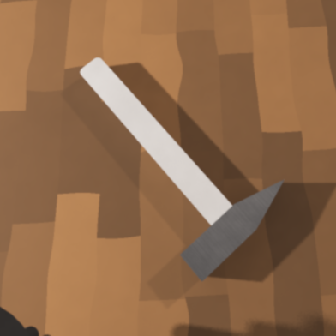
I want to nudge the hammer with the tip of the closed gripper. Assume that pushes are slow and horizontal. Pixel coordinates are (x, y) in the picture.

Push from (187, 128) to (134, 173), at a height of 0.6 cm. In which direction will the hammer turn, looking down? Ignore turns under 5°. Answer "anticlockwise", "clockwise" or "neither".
anticlockwise
